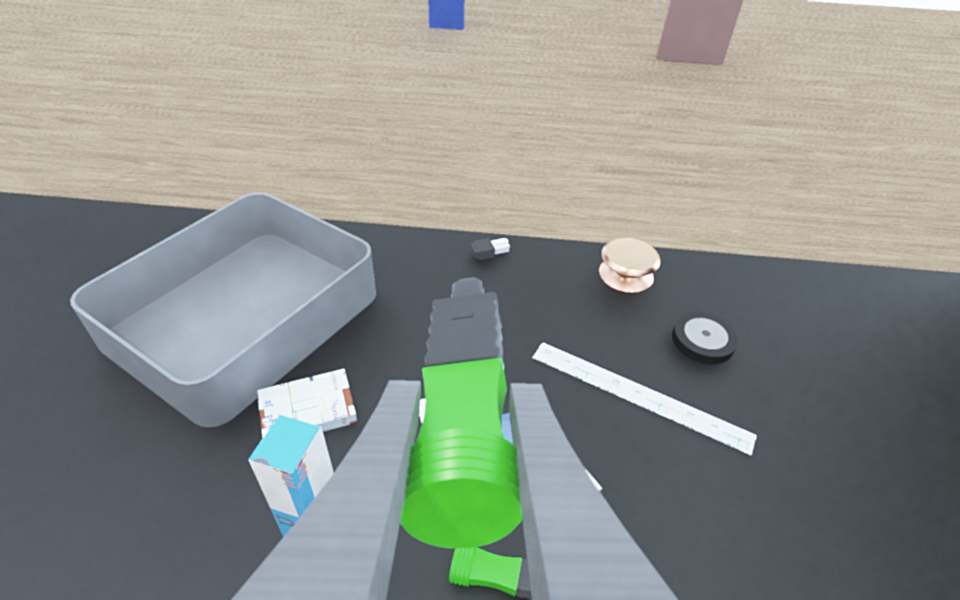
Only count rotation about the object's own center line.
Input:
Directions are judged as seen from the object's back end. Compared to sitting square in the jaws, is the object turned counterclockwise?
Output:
yes
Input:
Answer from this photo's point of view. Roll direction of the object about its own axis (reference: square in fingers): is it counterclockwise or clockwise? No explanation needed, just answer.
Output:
counterclockwise
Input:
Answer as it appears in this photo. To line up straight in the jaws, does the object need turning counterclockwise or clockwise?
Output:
clockwise
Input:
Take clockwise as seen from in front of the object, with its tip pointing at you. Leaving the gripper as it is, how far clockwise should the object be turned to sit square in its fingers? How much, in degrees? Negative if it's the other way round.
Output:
-11
